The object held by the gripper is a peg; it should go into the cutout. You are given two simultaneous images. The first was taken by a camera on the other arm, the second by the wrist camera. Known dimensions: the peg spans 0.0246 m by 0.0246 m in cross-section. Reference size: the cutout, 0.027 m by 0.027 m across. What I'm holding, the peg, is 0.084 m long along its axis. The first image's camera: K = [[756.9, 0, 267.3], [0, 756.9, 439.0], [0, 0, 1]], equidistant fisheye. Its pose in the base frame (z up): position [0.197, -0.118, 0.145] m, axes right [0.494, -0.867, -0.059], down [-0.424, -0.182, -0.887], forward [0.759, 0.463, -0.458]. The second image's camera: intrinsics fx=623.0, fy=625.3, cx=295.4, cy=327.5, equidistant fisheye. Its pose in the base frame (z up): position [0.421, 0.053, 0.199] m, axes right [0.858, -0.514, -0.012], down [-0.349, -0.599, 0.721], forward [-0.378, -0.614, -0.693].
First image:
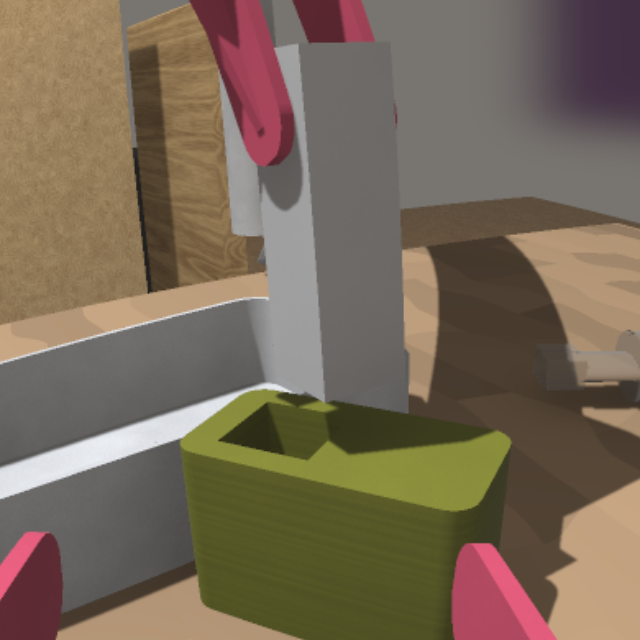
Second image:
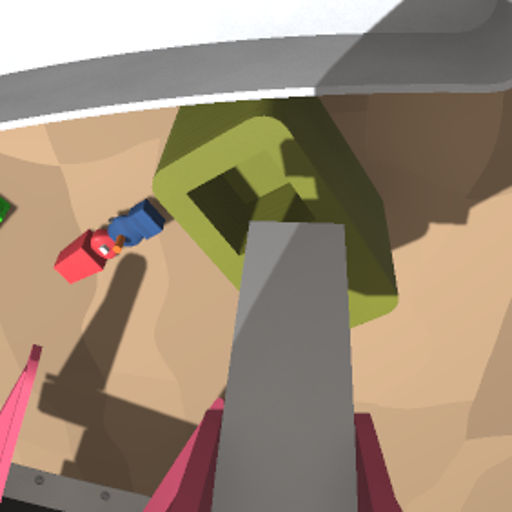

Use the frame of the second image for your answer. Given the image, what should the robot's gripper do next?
Roll the peg 32.0 deg anticlockwise, as seen from its tail end. Shift the peg 13 mm to the left and 7 mm toward the viewer. Then push it straight in.

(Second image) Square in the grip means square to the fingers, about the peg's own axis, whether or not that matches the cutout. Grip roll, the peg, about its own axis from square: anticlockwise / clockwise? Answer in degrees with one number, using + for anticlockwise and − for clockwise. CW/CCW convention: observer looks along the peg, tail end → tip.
+0.3

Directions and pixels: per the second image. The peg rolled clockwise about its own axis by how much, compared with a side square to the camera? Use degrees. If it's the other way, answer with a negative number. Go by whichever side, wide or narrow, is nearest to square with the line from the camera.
-0.9
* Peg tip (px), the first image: [339, 376]
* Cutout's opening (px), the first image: [285, 428]
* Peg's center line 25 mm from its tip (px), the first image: [334, 284]
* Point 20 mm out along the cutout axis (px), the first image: [282, 360]
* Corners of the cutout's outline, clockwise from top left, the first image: [217, 440], [267, 401], [351, 417], [307, 460]
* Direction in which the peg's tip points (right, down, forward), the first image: [0.09, 0.90, 0.44]
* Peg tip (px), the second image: [296, 259]
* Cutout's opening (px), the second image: [251, 206]
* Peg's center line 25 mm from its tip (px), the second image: [293, 323]
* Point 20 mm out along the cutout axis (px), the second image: [246, 250]
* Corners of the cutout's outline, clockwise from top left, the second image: [185, 193], [266, 149], [316, 219], [239, 256]
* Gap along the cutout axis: 15 mm
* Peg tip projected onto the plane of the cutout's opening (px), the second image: [296, 227]
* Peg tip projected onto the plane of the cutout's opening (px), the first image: [340, 426]

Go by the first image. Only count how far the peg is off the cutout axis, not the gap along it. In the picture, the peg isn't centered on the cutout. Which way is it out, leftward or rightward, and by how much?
Rightward, 15 mm

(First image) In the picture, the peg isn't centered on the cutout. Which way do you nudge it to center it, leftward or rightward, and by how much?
Leftward, 15 mm
